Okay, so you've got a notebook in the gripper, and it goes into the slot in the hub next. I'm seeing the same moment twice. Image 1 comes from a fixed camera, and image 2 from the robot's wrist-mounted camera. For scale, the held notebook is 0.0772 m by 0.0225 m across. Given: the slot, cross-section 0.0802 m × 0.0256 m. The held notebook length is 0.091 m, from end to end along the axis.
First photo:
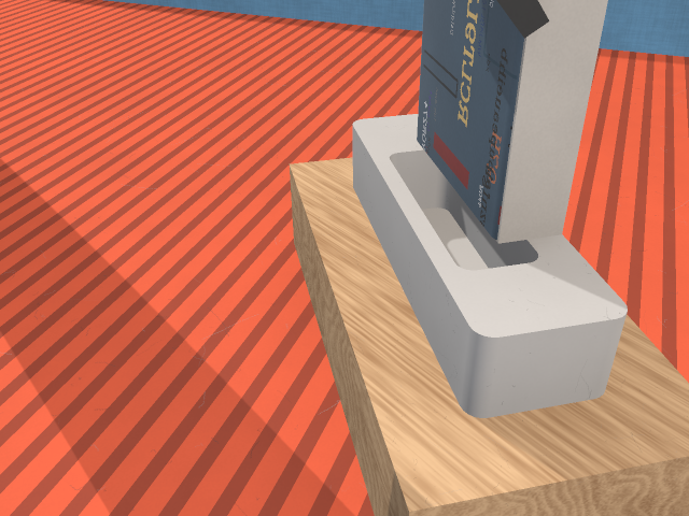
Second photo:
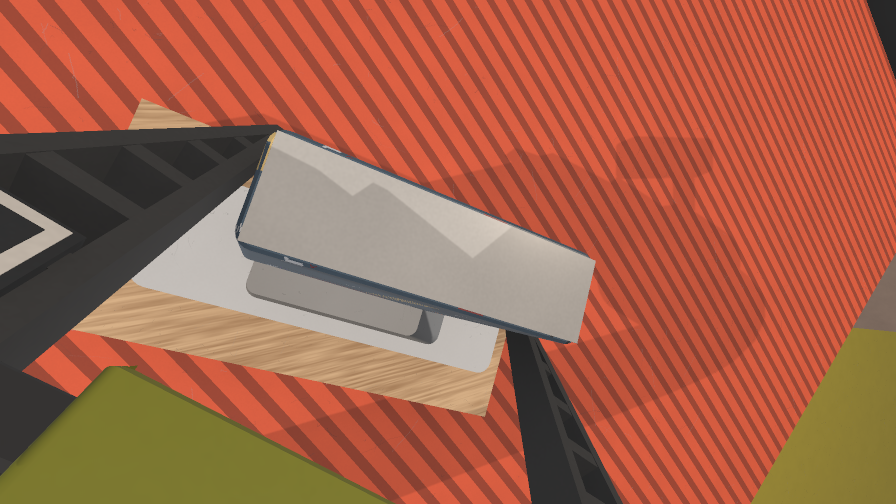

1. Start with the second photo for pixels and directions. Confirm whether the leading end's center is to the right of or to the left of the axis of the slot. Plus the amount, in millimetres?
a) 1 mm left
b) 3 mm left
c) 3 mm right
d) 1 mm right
b
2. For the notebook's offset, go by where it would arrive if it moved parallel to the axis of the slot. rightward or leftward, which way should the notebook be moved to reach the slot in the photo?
rightward
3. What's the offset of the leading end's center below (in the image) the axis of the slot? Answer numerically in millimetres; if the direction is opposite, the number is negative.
-13
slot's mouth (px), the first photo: x=454, y=200
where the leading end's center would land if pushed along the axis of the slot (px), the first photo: x=479, y=187
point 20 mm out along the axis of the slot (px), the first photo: x=459, y=145
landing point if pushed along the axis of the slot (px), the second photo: x=350, y=259
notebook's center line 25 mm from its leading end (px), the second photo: x=367, y=258
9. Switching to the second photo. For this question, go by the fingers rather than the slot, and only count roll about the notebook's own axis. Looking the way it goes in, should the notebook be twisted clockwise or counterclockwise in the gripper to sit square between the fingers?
It should be twisted clockwise in the gripper.
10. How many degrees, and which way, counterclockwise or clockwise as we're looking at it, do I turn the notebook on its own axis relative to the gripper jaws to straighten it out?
18 degrees clockwise
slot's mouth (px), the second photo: x=357, y=291
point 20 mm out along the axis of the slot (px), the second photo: x=369, y=294
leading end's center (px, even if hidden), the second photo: x=351, y=259
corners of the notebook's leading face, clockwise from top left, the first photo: x=416, y=139, x=467, y=133, x=562, y=233, x=496, y=243
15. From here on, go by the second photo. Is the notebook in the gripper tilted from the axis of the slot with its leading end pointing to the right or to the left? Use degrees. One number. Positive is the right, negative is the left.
0
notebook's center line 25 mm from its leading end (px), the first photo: x=488, y=111
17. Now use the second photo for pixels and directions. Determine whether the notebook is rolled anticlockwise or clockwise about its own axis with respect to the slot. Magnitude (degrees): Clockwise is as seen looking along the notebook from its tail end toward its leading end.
anticlockwise, 1°
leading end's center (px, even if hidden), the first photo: x=480, y=180
